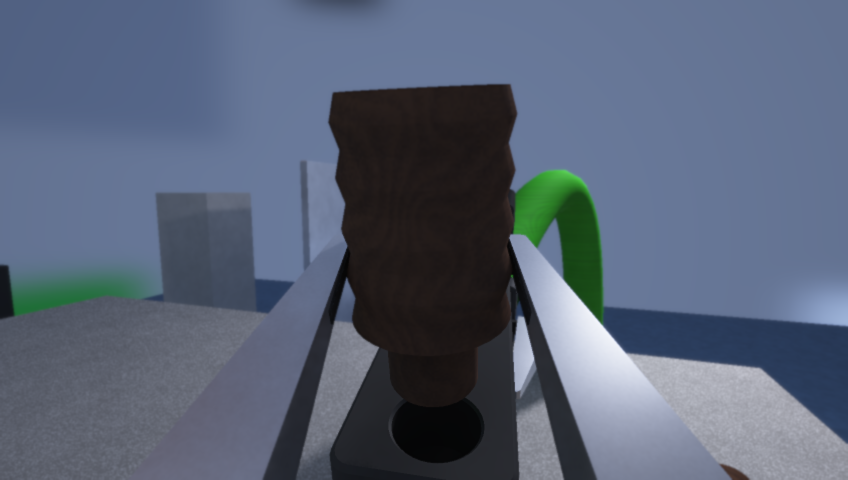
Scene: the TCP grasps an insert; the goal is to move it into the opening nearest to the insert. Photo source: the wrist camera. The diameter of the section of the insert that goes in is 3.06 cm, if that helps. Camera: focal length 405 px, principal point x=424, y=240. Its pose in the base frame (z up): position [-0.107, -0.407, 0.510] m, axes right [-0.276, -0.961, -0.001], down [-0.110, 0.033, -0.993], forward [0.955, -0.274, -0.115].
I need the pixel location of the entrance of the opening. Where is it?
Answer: x=436, y=422
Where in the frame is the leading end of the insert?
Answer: x=434, y=376
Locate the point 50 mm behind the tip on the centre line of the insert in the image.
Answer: x=428, y=243
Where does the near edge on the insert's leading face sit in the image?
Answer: x=433, y=407
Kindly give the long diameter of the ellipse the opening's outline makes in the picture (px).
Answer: 90 px
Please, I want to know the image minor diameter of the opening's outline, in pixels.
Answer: 69 px
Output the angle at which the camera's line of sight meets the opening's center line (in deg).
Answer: 46°
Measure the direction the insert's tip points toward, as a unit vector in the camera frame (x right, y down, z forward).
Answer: [0.04, 0.94, 0.34]
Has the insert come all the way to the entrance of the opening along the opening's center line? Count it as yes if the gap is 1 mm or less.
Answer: no
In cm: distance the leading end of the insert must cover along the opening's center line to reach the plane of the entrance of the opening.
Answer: 1.42 cm
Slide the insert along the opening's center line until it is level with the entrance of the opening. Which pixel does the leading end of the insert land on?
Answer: x=433, y=409
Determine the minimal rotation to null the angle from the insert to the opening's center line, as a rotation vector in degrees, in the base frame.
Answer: [2, -1, 1]
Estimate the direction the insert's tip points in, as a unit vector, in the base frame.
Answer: [0.21, -0.11, -0.97]
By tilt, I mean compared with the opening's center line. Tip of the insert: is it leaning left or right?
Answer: Right.
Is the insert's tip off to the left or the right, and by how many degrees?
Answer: The right, 2°
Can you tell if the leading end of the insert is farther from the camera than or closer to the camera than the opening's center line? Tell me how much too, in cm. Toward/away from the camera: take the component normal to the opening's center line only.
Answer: farther, 0.62 cm
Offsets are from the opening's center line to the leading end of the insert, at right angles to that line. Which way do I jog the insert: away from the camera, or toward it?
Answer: toward
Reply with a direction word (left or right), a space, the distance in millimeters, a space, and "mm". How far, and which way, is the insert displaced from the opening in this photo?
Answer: left 0.9 mm
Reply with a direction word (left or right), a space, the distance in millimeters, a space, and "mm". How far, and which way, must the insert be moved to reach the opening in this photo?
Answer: right 0.9 mm
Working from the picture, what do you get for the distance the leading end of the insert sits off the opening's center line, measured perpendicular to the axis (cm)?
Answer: 0.63 cm
